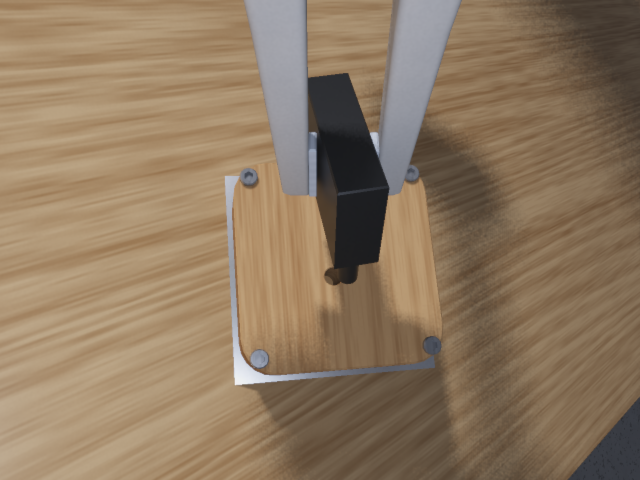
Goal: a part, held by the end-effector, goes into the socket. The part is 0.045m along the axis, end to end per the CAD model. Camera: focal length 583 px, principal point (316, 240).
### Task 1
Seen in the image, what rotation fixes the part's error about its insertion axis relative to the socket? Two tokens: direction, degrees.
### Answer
clockwise 4

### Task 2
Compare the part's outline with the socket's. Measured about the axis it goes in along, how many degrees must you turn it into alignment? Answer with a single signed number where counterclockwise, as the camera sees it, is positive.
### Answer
-4 degrees

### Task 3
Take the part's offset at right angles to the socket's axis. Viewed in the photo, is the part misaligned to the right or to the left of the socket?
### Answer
Left

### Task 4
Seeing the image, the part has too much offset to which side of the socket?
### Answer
The left

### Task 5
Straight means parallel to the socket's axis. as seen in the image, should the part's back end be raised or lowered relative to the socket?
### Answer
it should be lowered.

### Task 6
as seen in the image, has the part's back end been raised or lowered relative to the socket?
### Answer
it's been raised.

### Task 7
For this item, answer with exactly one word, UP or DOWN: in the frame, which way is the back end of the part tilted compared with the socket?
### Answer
UP

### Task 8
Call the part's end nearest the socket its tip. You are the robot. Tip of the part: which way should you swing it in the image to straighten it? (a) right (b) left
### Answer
b

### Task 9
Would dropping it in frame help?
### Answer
No

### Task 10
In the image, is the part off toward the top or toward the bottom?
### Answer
Bottom

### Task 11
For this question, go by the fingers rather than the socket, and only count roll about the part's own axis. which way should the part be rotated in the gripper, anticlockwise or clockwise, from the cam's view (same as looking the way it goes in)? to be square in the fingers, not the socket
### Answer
clockwise

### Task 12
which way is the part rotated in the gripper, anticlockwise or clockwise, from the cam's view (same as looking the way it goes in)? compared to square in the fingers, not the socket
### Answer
anticlockwise
